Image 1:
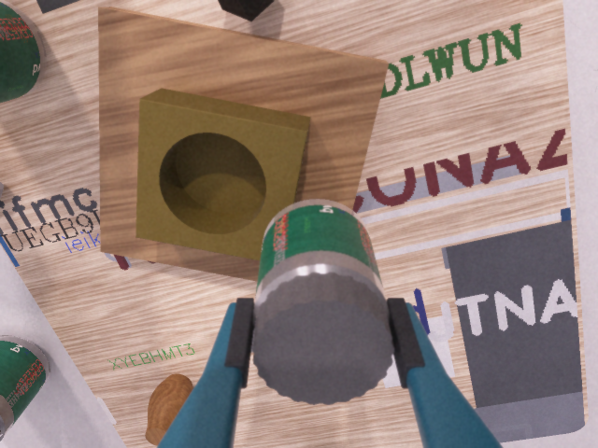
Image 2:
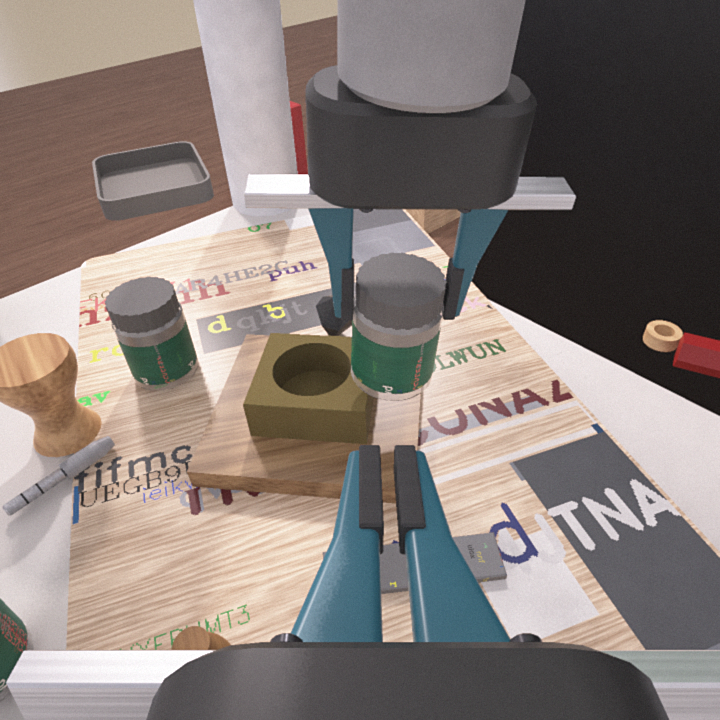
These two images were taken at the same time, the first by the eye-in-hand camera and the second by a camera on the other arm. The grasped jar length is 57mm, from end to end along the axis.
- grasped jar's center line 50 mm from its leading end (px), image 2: (399, 291)
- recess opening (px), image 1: (212, 185)
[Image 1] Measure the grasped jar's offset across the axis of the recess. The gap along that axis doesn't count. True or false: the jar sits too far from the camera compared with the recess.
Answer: True
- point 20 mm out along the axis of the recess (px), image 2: (307, 338)
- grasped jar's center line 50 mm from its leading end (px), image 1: (322, 338)
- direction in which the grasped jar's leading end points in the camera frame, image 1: [0.00, -0.48, 0.88]
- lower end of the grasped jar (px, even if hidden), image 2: (391, 372)
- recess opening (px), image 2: (311, 368)
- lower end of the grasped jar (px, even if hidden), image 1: (316, 244)
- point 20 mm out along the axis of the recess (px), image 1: (198, 206)
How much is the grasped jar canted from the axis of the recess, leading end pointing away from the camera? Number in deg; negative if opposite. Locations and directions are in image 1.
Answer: -2
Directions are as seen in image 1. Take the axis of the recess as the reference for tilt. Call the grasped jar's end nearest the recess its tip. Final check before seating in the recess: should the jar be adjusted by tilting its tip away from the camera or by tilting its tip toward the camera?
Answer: It should be adjusted by tilting its tip 2° away from the camera.
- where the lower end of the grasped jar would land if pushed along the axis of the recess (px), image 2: (391, 387)
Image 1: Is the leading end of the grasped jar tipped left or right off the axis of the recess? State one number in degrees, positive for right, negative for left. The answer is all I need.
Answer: -5
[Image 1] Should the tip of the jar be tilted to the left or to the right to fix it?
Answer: The tip should be tilted to the right.
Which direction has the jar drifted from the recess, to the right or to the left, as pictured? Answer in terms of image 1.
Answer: It has drifted to the right.
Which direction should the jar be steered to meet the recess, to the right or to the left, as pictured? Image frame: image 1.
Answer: It should be steered to the left.
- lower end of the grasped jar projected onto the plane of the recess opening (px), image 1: (317, 232)
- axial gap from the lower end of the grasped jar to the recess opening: 10 mm
